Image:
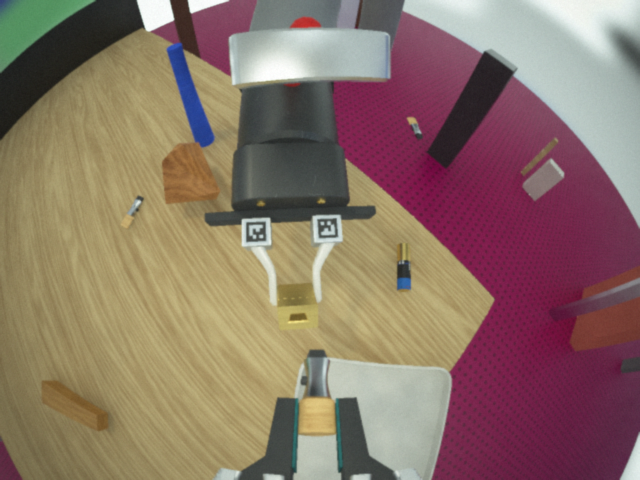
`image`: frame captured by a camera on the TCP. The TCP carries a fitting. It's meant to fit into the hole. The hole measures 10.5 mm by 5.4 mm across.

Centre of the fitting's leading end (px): (316, 352)
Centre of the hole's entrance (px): (298, 317)

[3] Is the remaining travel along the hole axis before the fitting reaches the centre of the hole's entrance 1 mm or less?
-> No
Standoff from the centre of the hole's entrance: 23 mm
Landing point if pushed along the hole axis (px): (311, 323)
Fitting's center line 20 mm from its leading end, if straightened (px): (323, 383)

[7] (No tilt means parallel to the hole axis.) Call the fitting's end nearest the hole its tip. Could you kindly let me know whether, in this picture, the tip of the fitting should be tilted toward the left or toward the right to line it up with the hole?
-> The tip should be tilted toward the left.

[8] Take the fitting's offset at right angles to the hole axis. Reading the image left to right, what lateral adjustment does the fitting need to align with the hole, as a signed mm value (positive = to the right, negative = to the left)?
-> -7 mm

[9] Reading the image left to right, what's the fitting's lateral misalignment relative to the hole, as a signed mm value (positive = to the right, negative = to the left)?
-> +7 mm

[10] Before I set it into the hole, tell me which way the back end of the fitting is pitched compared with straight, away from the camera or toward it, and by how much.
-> Away from the camera by 3.6°

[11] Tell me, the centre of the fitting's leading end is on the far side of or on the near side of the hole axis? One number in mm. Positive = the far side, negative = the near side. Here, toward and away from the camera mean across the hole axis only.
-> +6
